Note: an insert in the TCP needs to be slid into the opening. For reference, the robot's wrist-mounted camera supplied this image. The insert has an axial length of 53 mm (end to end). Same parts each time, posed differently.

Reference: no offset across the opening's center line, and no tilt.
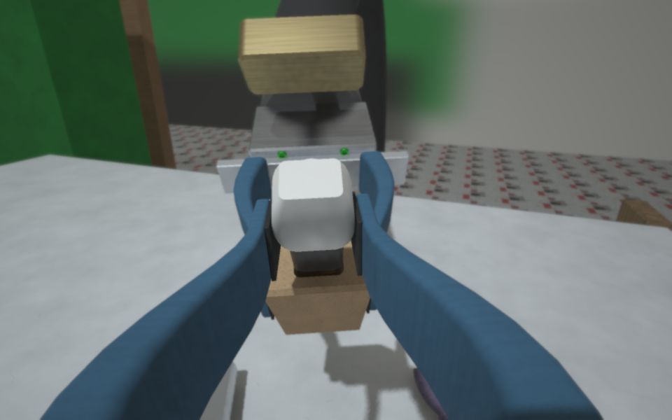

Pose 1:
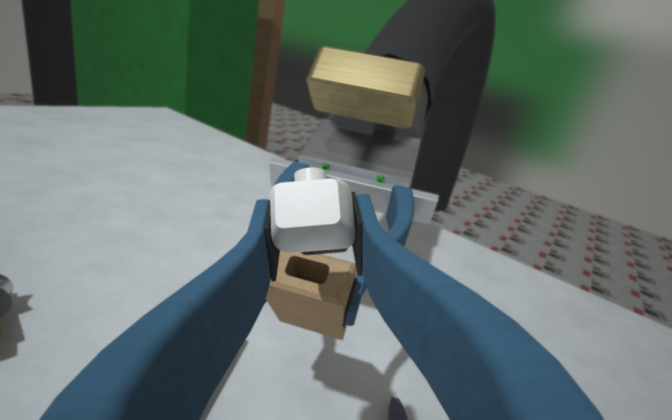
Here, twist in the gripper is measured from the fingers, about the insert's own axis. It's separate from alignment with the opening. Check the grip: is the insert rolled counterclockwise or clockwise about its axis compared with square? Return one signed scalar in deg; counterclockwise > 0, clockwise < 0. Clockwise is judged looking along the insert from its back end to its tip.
0.6
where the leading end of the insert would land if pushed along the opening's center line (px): (326, 267)
